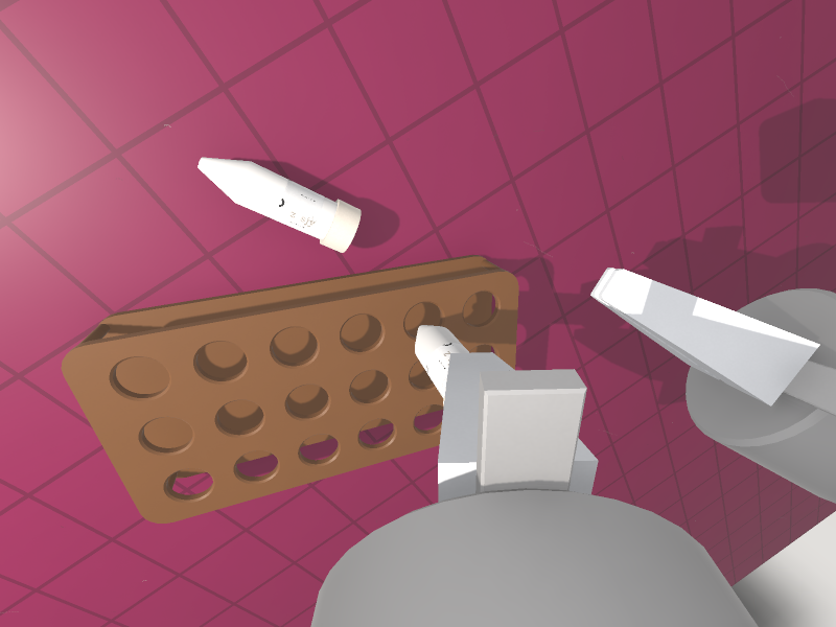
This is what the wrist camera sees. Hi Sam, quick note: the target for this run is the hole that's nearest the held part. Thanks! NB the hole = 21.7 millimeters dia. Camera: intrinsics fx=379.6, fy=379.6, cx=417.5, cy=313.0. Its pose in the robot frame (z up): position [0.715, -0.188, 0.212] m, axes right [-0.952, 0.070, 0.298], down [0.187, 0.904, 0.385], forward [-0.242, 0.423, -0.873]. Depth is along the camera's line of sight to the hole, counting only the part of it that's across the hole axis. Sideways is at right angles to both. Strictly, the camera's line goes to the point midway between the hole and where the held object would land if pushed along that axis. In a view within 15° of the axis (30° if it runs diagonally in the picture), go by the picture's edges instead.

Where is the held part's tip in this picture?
[422, 329]
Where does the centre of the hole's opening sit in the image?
[424, 321]
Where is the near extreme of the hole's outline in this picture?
[414, 307]
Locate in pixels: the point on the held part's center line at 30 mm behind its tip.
[443, 357]
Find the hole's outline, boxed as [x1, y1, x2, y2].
[405, 303, 443, 339]
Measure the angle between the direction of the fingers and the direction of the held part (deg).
19°
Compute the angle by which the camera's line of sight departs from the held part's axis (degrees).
32°
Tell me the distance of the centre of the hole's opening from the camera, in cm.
20.4 cm
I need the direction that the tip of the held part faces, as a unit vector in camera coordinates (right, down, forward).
[-0.31, -0.39, 0.87]
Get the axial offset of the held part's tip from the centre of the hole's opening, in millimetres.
6 mm
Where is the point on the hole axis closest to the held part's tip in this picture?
[428, 326]
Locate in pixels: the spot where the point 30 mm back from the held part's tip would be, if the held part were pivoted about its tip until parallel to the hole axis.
[442, 357]
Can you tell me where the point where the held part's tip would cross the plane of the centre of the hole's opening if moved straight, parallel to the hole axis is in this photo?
[418, 324]
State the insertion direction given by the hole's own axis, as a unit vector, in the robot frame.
[0.00, 0.00, -1.00]
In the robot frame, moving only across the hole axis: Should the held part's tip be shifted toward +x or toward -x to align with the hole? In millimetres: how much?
-x, 3 mm
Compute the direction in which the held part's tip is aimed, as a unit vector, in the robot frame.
[0.01, 0.00, -1.00]
